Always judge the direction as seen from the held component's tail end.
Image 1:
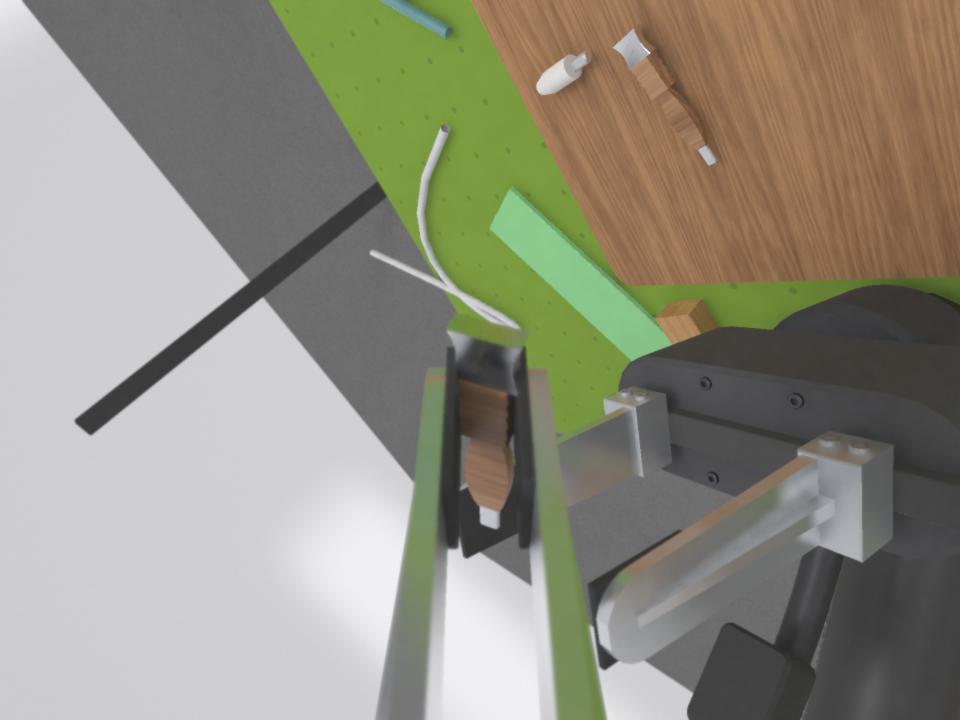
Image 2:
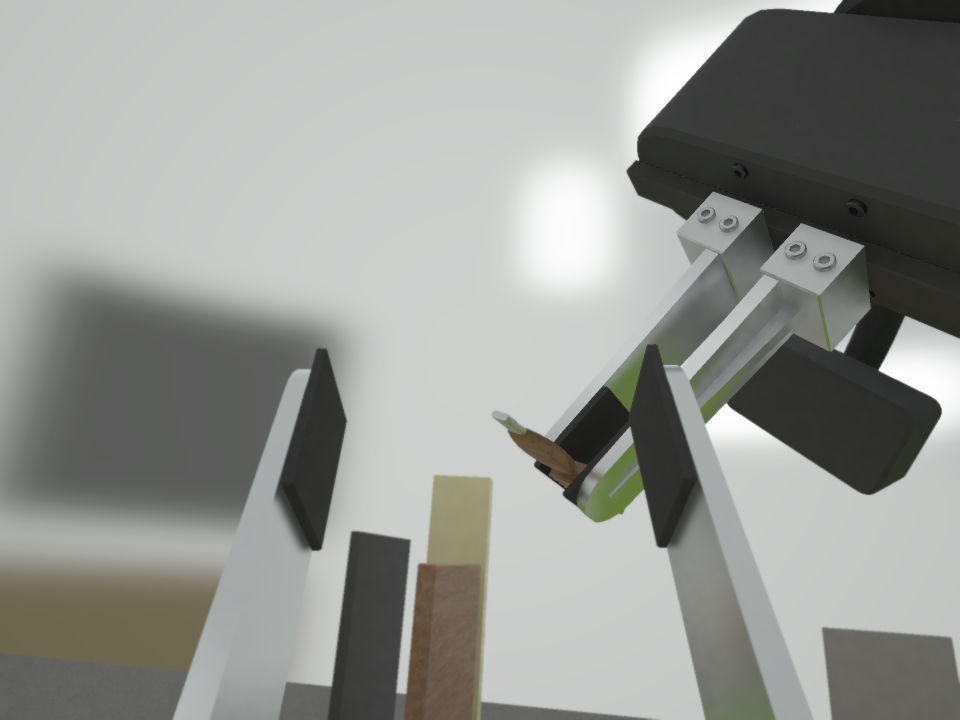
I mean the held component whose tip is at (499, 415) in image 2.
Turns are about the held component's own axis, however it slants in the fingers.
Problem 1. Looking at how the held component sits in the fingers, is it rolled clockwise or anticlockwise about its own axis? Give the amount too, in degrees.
Clockwise, 22°

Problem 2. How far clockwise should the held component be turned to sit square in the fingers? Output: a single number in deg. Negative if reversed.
-22
